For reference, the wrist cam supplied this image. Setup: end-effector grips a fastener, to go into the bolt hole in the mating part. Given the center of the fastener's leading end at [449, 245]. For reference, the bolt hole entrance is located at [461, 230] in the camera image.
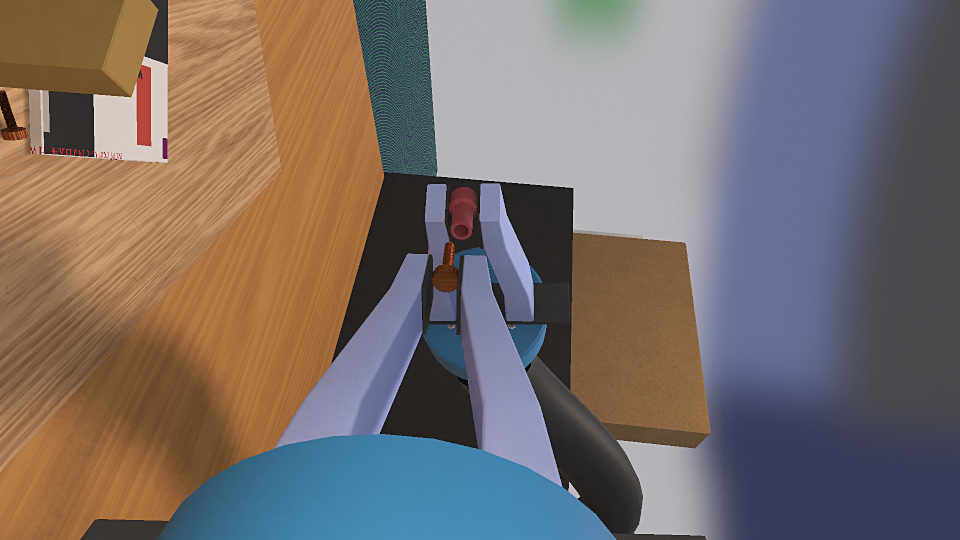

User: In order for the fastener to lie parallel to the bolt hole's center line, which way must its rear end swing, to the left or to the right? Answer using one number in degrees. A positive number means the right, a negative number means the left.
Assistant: 0
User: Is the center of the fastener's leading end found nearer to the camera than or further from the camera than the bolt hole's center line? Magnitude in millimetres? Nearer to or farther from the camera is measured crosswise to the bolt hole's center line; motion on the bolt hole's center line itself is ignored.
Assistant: further, 7 mm
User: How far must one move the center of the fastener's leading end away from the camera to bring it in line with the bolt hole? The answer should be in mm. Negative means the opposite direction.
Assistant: -7
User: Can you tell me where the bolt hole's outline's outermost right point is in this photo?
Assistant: [468, 231]
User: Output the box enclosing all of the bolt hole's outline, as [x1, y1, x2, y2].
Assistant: [454, 224, 468, 236]
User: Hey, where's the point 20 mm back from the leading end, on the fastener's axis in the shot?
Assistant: [446, 279]
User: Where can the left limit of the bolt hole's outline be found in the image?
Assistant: [454, 230]
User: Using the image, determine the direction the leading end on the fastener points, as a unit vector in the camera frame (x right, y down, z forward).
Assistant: [0.02, -0.61, 0.80]
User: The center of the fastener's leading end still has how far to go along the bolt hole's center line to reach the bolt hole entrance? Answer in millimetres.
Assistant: 0 mm
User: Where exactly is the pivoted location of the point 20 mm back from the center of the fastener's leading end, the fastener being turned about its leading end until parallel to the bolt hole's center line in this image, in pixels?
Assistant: [446, 279]
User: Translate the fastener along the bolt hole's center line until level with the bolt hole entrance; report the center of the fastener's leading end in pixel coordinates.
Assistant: [449, 245]
